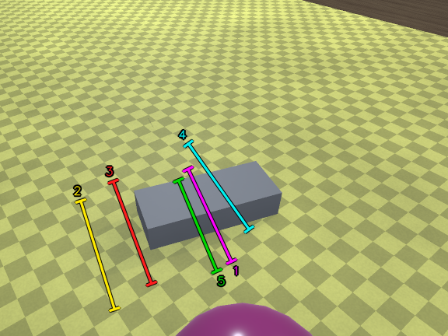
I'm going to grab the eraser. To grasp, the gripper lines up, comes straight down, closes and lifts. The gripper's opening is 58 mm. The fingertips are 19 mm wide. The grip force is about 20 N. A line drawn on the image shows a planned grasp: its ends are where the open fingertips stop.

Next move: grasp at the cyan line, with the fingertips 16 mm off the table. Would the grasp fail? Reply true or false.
true
